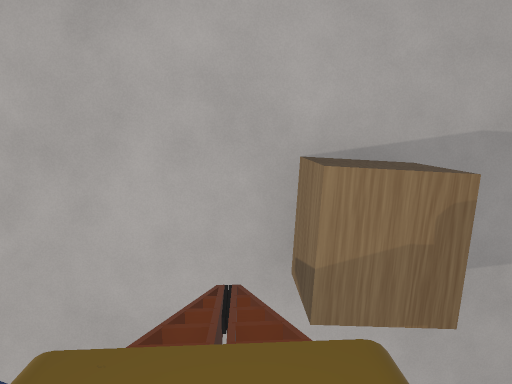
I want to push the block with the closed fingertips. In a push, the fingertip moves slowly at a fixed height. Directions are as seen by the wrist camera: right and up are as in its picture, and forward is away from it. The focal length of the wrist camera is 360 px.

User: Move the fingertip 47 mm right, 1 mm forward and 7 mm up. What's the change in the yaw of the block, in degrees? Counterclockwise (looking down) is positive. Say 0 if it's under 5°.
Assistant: 22
